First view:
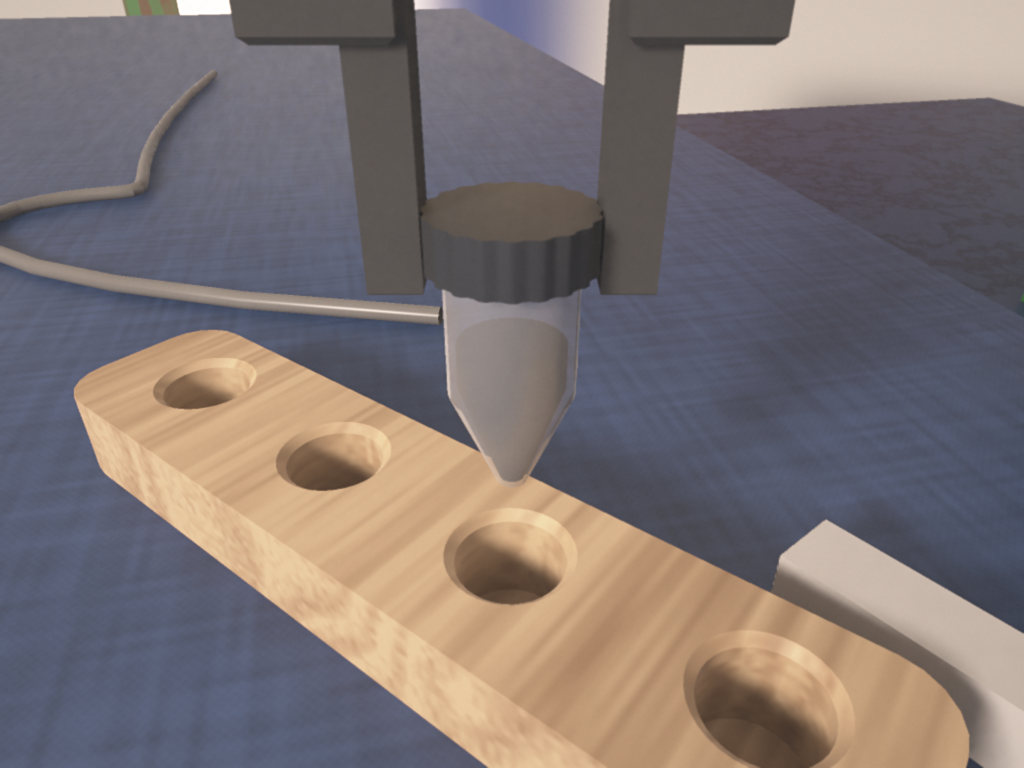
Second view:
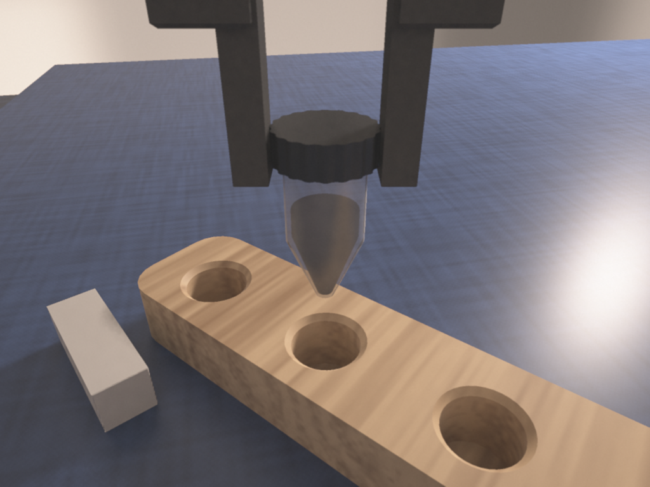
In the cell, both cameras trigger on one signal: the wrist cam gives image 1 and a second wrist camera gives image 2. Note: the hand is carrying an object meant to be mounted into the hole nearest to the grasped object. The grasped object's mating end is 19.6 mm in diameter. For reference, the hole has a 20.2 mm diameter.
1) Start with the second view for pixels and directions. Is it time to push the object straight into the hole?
Yes. It's lined up and straight, so slide it straight in.
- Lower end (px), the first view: (511, 477)
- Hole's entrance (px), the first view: (510, 553)
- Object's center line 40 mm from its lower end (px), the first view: (511, 248)
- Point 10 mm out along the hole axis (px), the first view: (510, 510)
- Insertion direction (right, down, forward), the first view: [0.00, 0.85, 0.53]
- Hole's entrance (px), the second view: (325, 339)
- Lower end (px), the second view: (325, 292)
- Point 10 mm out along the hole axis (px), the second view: (326, 312)
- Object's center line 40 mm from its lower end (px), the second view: (325, 150)
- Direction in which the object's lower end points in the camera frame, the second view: [0.00, 0.85, 0.53]
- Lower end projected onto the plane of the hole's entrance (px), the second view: (325, 339)
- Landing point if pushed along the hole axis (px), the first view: (511, 553)
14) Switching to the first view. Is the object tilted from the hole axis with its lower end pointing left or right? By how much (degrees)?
0 deg
